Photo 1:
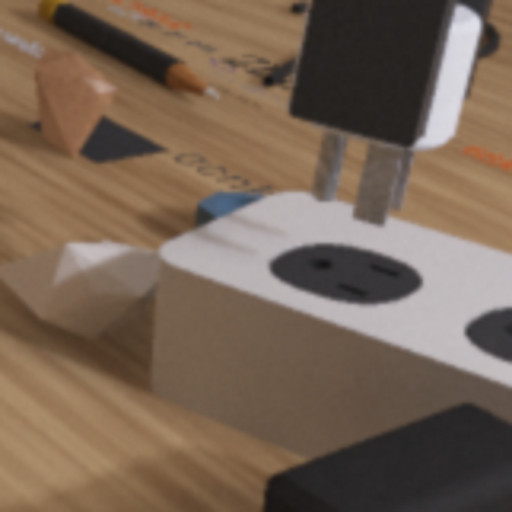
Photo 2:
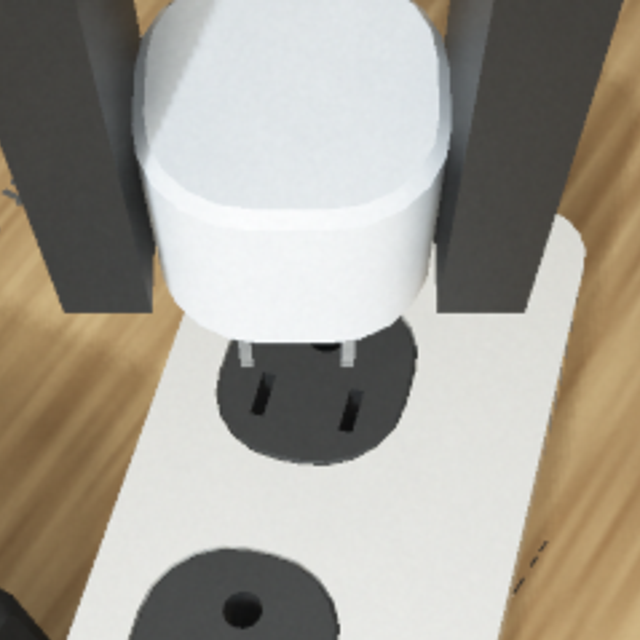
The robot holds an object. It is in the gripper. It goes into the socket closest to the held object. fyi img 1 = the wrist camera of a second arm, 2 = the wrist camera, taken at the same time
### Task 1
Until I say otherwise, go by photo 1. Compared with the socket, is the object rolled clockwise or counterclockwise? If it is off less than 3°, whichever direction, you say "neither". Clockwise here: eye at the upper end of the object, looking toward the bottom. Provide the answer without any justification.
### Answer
Counterclockwise

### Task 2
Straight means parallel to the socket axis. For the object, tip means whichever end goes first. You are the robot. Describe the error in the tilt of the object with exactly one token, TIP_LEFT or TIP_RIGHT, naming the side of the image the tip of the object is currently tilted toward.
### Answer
TIP_LEFT

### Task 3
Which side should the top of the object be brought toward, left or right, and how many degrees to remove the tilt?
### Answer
Left, 6°

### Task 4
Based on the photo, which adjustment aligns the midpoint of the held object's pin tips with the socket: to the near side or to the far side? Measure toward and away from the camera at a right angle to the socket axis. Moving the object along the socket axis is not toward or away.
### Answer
Far side

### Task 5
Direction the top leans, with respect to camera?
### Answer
Away from the camera.

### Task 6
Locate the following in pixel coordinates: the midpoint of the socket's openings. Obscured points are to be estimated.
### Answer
(345, 272)

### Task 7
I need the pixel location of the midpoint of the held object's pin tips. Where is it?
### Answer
(351, 207)

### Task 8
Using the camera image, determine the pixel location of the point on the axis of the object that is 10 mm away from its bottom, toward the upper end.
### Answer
(362, 157)

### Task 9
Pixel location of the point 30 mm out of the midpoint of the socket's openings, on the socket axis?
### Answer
(362, 124)

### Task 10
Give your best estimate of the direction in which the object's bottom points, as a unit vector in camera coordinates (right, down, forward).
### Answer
[-0.18, 0.92, 0.35]

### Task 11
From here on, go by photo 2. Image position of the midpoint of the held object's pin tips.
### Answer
(297, 310)

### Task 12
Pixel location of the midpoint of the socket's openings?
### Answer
(316, 371)

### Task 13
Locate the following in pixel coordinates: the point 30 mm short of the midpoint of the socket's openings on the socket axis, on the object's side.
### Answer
(294, 225)

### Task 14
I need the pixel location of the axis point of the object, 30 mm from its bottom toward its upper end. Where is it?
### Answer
(293, 153)

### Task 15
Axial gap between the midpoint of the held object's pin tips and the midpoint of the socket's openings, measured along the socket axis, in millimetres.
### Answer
14 mm

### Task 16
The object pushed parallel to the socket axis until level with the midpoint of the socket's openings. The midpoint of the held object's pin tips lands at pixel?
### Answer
(307, 371)

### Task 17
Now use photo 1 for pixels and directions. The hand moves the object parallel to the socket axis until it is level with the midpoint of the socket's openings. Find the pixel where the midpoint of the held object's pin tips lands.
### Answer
(343, 274)

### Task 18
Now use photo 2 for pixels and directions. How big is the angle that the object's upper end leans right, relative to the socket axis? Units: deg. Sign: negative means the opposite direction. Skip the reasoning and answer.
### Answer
+4

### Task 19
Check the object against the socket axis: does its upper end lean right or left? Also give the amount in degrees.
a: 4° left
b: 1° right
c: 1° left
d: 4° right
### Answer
d
